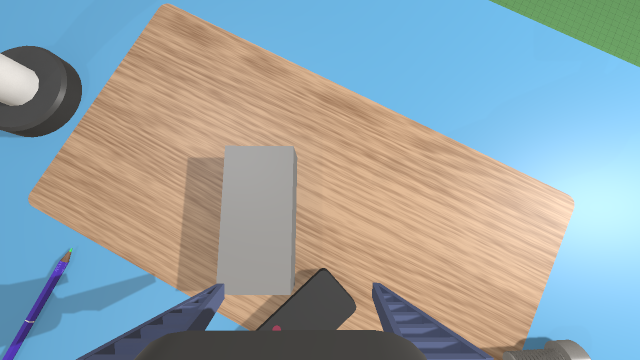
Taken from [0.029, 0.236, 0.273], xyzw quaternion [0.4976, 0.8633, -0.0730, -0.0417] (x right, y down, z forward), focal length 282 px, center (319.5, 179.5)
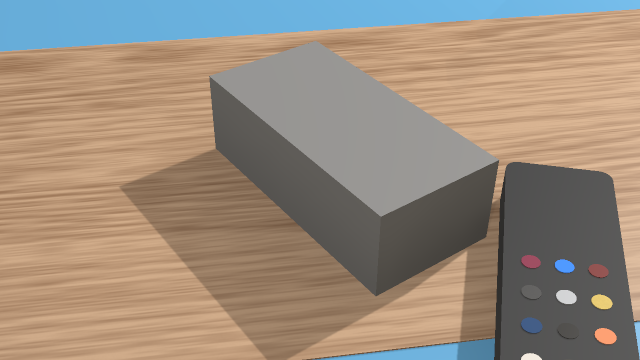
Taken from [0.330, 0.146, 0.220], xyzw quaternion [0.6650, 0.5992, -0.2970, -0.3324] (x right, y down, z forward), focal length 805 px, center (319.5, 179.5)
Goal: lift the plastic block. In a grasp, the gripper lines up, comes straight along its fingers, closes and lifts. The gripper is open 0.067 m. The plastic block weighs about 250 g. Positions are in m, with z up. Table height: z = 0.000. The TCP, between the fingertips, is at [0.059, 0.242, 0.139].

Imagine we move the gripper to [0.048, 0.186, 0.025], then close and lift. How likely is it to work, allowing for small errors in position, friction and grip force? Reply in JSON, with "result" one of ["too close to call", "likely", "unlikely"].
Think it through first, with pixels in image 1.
Open fingertips: [221, 217] and [298, 217]
Their height above the table: 0.025 m
Way in: clear.
The fingers overlap it by 0.016 m from their tips.
Width at the pads: 0.058 m
Once gripped, the pads press on it head-on.
Weight: about 250 g
Center of mass: [261, 217]
The pads can hold that.
Answer: {"result": "likely"}
